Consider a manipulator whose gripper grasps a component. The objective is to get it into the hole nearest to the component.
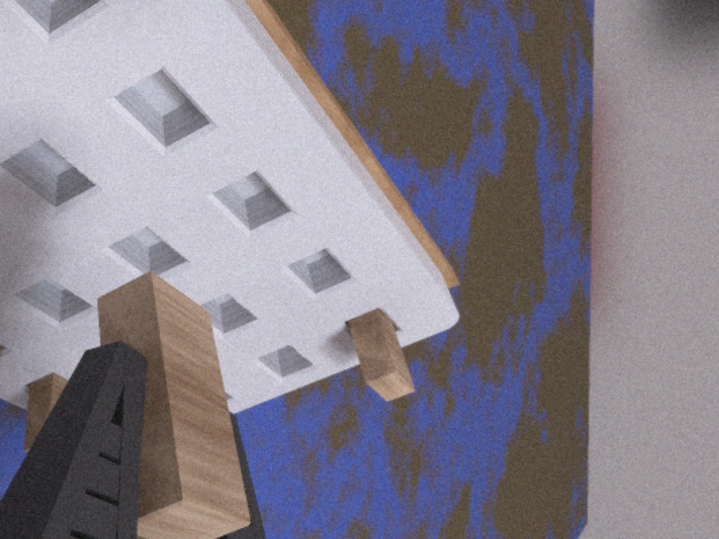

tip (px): [155, 303]
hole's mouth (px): [163, 114]
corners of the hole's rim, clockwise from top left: [113, 100], [161, 72], [211, 126], [165, 151]
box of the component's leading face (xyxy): [96, 268, 208, 334]
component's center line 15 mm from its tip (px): [170, 411]
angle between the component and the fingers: 11°
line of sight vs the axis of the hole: 42°
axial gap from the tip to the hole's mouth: 44.5 mm
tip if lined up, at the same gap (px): [182, 321]
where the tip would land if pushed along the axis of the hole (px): [143, 94]
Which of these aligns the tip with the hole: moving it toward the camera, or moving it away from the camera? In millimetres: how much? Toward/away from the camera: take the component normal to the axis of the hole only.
away, 5.3 mm
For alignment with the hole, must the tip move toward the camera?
no
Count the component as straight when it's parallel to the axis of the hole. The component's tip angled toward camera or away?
toward
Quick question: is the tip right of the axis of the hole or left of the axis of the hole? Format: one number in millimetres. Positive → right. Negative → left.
-3.6
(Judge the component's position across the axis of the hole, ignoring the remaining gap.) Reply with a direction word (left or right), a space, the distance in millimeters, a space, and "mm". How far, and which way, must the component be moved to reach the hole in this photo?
right 3.6 mm
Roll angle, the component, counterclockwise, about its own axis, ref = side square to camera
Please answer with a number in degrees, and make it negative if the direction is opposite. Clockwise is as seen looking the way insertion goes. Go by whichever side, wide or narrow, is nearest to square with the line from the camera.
30
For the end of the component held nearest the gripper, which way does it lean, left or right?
right
